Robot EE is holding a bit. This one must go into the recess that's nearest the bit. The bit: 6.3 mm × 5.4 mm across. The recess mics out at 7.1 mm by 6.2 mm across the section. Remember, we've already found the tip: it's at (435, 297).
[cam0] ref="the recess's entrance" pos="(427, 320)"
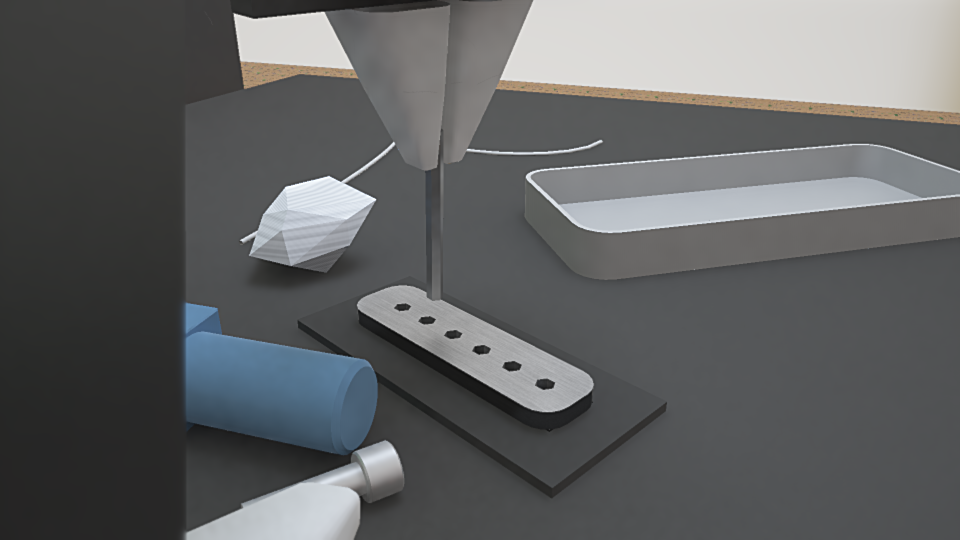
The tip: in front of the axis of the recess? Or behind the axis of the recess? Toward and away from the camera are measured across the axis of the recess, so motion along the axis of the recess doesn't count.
In front
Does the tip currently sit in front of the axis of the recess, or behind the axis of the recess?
In front
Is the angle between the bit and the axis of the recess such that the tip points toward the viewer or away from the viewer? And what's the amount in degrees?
Away, 3°
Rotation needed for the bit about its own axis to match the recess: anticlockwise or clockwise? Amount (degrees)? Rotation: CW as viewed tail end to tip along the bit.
Can't tell exactly from this view: probably between 21° clockwise and 7° anticlockwise. A closer look or another angle would help.
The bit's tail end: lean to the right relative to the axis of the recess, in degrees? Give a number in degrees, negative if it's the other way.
1
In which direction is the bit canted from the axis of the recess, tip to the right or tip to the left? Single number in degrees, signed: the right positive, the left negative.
-1
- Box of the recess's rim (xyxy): [418, 316, 435, 324]
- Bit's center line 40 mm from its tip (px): (434, 199)
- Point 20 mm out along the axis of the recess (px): (425, 273)
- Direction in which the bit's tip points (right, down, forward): [-0.03, 0.88, 0.48]
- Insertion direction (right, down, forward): [0.00, 0.91, 0.42]
